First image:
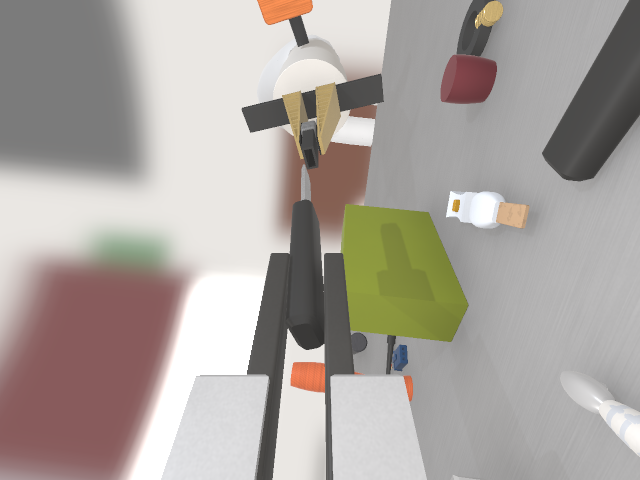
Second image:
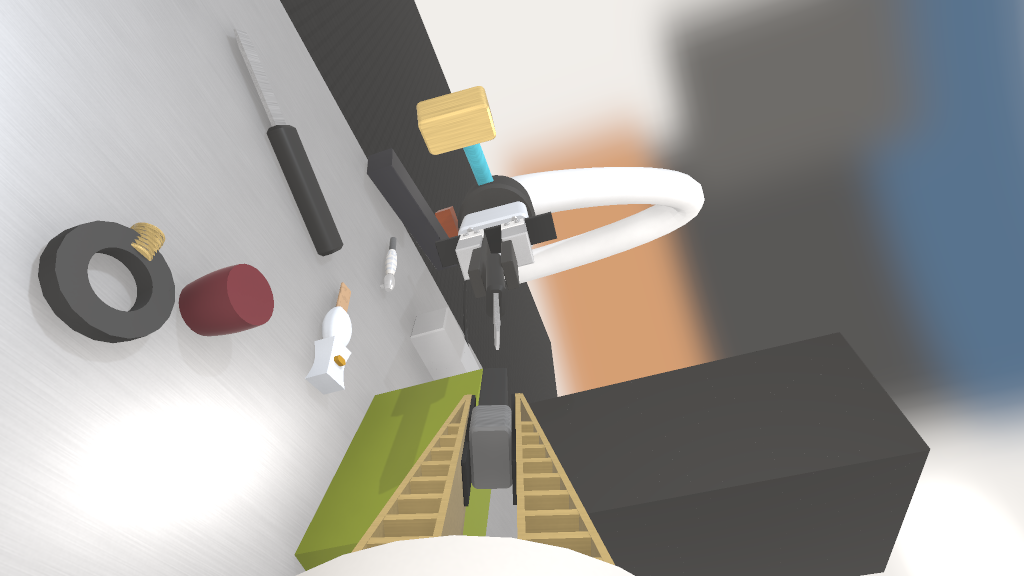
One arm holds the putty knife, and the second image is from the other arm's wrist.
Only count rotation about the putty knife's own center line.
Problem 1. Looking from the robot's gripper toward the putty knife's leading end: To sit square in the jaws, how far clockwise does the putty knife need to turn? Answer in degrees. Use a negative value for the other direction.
16.2
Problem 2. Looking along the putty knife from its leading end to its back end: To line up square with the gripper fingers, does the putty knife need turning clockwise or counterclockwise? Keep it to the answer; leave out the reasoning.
Counterclockwise
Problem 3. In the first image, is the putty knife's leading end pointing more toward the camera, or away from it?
Away
